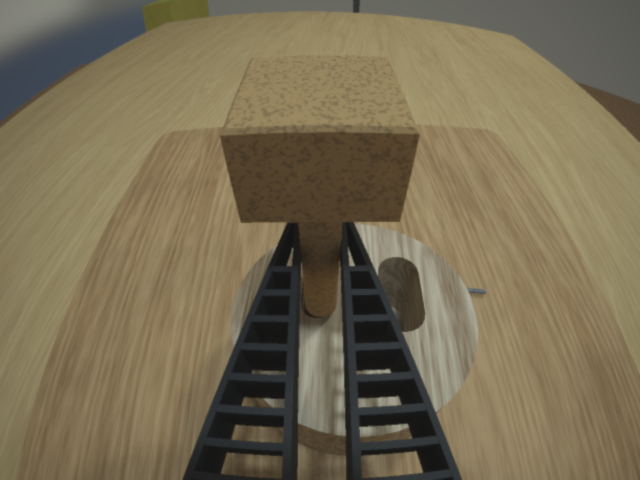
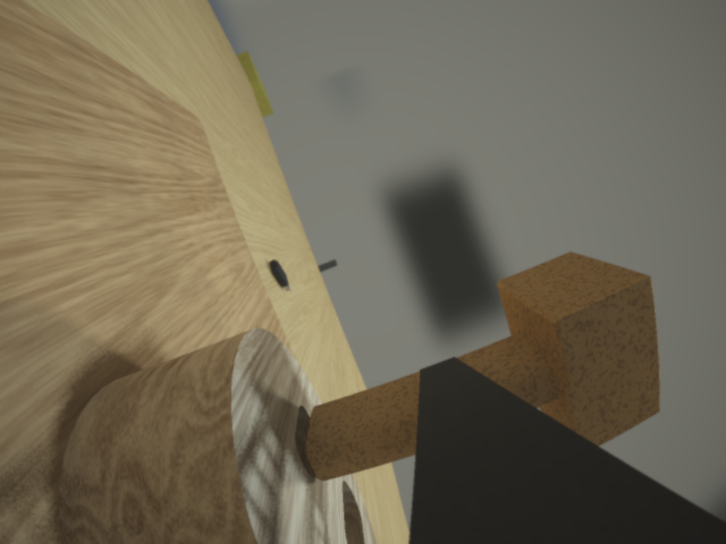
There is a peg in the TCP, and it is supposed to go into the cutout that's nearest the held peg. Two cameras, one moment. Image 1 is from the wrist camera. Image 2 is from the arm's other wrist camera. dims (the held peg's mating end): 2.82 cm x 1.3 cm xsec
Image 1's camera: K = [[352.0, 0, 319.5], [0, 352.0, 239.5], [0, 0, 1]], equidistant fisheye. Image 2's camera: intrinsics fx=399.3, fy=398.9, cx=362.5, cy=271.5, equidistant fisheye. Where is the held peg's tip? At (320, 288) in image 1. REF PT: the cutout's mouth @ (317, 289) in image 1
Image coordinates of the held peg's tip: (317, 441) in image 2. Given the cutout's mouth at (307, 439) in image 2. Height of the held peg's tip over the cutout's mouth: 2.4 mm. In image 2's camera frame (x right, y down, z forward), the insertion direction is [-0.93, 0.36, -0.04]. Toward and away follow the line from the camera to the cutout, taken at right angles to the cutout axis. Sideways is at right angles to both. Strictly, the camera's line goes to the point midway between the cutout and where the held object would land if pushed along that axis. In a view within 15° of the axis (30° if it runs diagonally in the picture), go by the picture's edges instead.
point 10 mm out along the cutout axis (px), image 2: (340, 428)
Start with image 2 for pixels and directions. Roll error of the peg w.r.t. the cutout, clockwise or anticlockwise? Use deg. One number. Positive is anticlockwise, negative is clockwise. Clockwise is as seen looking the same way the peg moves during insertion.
3
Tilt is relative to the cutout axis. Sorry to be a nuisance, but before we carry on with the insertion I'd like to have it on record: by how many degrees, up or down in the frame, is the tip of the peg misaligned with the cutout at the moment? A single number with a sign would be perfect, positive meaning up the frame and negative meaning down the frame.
+3°
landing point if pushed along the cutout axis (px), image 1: (320, 291)
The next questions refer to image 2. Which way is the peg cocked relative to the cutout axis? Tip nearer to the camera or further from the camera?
further
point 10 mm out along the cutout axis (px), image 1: (317, 275)
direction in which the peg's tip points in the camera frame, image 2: [-0.94, 0.35, 0.06]
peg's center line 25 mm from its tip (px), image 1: (320, 252)
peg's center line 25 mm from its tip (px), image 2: (403, 415)
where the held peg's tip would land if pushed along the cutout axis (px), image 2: (308, 444)
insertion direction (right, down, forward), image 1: [0.00, 0.70, 0.72]
